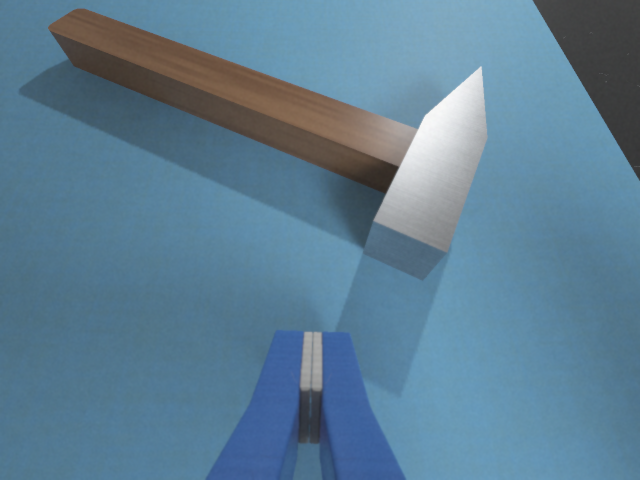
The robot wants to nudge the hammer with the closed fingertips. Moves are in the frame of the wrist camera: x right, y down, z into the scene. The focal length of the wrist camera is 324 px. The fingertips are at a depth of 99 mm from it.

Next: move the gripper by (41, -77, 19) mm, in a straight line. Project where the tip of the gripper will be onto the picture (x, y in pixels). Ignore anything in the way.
(425, 124)

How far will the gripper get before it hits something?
About 34 mm

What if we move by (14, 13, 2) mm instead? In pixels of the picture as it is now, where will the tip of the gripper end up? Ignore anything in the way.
(358, 395)

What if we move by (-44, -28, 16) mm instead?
(188, 261)

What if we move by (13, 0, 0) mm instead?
(354, 355)

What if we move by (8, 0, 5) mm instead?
(336, 349)
